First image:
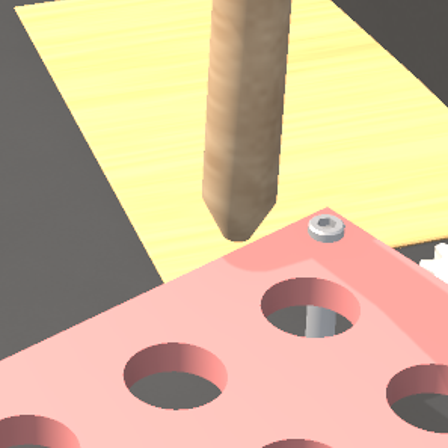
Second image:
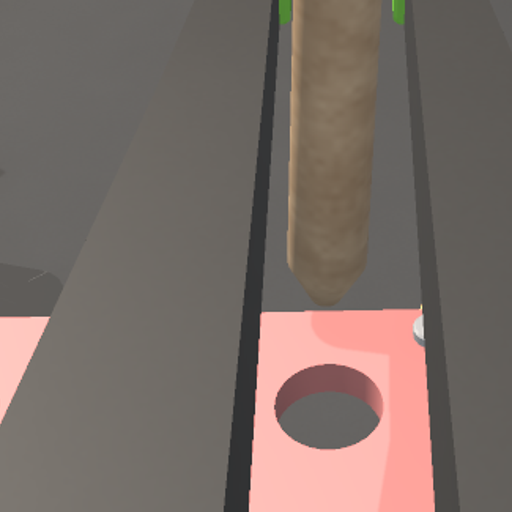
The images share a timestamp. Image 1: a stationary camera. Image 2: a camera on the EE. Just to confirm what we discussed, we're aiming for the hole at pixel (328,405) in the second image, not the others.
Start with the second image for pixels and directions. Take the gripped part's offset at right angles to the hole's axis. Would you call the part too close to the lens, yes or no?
No

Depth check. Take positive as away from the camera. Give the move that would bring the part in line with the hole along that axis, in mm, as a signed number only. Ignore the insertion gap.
-17.6

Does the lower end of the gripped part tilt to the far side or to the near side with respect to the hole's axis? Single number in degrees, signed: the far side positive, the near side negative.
0

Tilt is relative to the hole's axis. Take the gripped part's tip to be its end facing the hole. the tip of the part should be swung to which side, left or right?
right
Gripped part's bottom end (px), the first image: [236, 234]
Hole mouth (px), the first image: [310, 306]
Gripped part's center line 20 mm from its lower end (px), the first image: [243, 128]
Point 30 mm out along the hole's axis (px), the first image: [319, 146]
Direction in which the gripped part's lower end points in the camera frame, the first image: [-0.01, 0.90, 0.44]
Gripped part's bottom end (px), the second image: [325, 295]
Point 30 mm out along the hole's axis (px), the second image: [327, 242]
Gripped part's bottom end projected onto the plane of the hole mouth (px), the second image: [325, 316]
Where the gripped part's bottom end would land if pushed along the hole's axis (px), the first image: [236, 255]
